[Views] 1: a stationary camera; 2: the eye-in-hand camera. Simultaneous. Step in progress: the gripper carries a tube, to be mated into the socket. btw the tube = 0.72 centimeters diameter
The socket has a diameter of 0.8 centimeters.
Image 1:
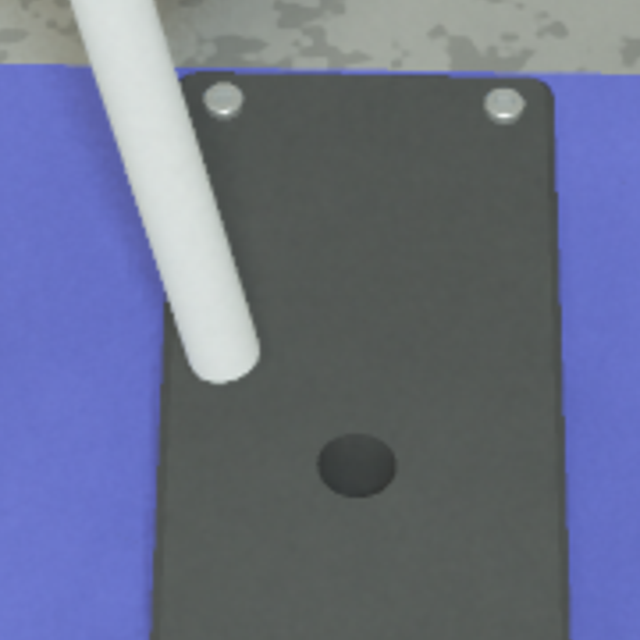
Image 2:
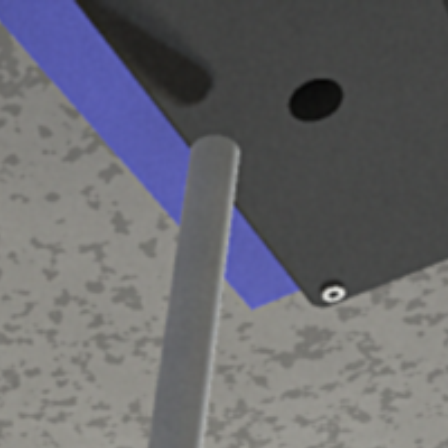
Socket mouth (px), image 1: [357, 465]
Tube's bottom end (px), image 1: [224, 352]
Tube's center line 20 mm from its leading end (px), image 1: [184, 228]
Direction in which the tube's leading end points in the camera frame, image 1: [0.19, 0.62, 0.76]
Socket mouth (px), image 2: [315, 100]
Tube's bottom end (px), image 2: [214, 152]
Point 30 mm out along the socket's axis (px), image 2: [339, 256]
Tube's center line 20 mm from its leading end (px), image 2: [199, 266]
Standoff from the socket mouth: 8 mm
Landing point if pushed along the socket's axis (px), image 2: [211, 112]
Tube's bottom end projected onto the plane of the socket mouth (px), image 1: [224, 403]

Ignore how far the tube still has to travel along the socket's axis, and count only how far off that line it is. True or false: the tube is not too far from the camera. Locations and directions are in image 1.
False

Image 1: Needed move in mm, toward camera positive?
7 mm

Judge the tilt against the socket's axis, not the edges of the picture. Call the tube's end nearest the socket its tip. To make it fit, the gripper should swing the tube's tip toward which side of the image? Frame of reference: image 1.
Left

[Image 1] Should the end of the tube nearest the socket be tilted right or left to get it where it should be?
left

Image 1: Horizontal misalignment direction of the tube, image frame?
left

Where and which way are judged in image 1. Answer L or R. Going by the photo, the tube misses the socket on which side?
L
